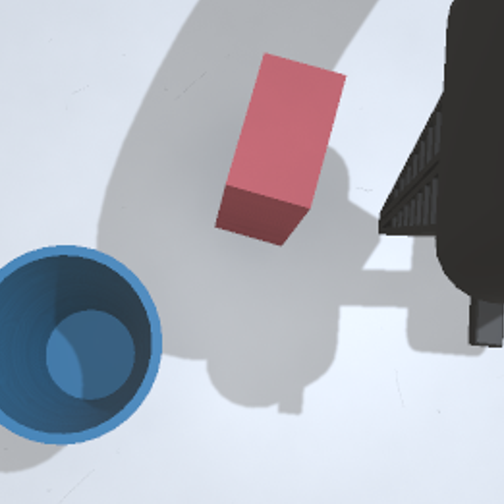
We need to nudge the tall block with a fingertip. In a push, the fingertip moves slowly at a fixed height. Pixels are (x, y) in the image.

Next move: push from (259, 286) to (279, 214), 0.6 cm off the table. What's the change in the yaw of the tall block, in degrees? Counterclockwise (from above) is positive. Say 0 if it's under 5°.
19
